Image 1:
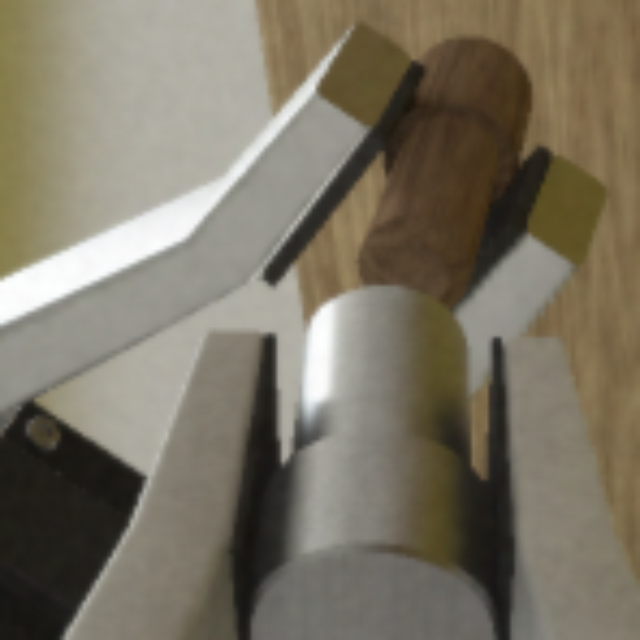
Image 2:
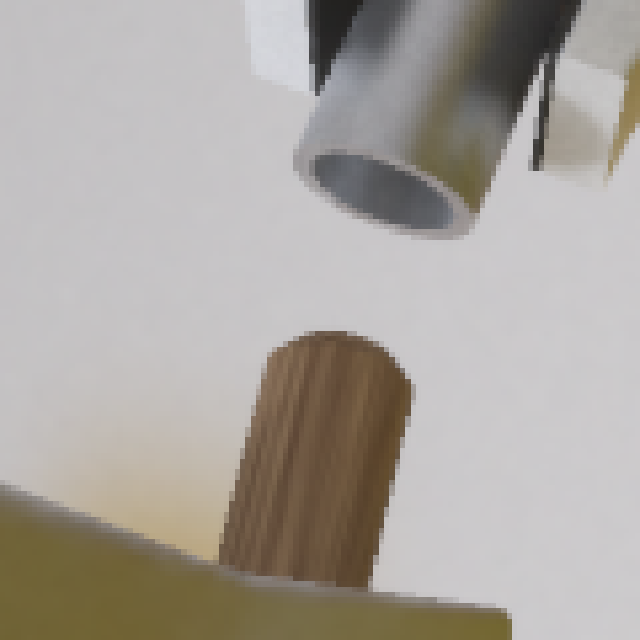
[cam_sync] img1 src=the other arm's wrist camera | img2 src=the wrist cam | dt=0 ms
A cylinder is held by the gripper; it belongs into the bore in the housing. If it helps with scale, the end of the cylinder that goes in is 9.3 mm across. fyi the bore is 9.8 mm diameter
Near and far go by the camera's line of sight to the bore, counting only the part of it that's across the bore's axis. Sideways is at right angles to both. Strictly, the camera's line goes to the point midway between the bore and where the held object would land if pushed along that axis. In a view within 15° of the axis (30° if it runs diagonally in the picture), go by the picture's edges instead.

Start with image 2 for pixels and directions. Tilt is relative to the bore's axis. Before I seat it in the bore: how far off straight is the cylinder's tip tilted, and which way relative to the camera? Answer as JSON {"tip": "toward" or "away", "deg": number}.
{"tip": "away", "deg": 6}
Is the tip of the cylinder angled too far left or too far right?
Too far left
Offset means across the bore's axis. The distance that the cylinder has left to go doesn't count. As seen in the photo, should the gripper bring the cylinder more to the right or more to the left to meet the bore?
It should bring it more to the left.
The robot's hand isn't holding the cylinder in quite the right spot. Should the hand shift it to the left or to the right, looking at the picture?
It should shift it to the left.
